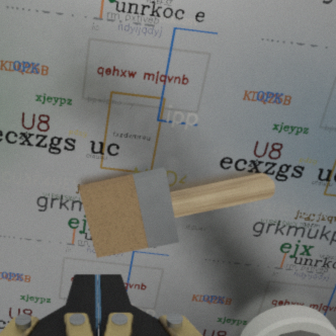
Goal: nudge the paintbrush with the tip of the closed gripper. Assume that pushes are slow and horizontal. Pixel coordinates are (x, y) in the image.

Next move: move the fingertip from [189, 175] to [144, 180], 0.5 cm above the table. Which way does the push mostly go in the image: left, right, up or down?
left

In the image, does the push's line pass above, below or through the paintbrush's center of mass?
Above it

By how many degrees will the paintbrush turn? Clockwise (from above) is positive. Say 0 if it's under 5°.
-22
